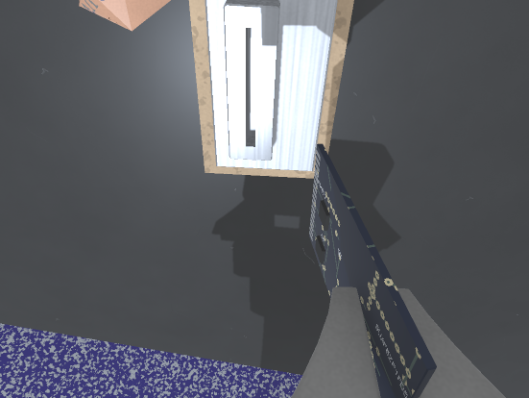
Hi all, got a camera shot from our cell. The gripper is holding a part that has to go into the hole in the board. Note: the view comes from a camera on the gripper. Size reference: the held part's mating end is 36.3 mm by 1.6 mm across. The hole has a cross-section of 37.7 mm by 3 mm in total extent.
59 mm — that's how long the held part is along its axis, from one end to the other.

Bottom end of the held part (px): (314, 193)
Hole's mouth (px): (250, 93)
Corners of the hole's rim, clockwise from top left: (245, 27), (257, 28), (255, 146), (245, 146)

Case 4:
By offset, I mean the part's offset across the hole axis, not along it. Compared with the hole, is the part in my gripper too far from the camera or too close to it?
It's too far from the camera.

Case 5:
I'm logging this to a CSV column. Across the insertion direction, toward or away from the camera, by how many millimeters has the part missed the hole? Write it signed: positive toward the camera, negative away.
-25

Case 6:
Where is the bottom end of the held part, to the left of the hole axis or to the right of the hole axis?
Right
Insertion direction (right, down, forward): [0.02, -0.62, 0.78]
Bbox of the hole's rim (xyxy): [245, 27, 257, 146]

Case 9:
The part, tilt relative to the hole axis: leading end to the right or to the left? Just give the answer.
Left

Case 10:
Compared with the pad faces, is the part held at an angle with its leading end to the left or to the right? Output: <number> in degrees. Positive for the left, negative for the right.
+12
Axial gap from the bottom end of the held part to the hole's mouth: 15 mm
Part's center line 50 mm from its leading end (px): (383, 362)

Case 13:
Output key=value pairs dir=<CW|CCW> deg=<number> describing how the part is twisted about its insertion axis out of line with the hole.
dir=CCW deg=2

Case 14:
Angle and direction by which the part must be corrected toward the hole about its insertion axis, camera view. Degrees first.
2° clockwise
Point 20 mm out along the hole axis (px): (244, 131)
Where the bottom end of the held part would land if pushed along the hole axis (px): (312, 162)
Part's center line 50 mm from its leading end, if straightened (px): (329, 368)

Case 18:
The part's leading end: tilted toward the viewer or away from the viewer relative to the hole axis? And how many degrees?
Away, 1°
